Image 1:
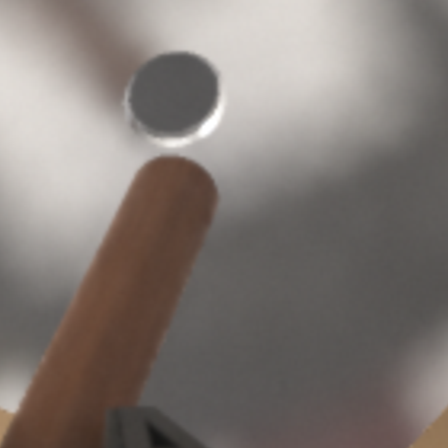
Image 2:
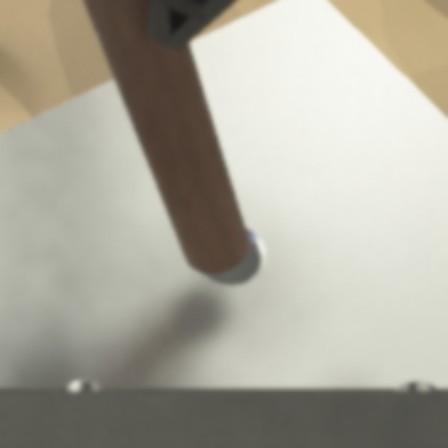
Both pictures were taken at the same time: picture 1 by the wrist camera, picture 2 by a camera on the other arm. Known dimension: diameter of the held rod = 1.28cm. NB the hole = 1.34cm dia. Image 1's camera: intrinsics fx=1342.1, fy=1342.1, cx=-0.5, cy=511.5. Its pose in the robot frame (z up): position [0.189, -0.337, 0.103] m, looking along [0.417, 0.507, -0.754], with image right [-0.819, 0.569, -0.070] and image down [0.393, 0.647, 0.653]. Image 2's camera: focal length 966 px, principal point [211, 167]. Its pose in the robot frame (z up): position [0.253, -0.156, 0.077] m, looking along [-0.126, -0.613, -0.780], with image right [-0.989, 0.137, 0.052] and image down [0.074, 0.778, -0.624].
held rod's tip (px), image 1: [174, 195]
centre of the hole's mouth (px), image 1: [174, 100]
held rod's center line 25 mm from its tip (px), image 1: [129, 294]
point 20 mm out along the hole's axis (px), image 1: [188, 167]
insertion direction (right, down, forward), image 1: [0.00, -0.68, 0.73]
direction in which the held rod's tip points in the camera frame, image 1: [0.32, -0.67, 0.67]
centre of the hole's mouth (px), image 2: [229, 253]
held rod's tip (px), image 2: [216, 246]
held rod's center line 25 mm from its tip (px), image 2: [185, 158]
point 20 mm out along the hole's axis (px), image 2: [241, 200]
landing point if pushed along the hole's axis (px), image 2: [209, 281]
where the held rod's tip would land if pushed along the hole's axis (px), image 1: [165, 148]

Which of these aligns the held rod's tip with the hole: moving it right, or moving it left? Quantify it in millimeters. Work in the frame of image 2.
right, 2.8 mm

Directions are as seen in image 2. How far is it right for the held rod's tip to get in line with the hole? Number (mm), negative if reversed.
2.8

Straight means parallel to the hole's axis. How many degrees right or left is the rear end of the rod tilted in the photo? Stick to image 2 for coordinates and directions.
19° left.

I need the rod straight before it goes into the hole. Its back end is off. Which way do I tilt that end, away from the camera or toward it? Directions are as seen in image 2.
Toward the camera.

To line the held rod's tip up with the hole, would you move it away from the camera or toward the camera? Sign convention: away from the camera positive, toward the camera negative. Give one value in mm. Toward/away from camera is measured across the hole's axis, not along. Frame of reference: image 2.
7.2

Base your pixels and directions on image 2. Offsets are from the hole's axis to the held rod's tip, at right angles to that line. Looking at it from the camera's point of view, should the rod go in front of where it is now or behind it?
behind

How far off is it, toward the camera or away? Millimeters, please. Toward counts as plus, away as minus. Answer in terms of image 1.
-7.3 mm
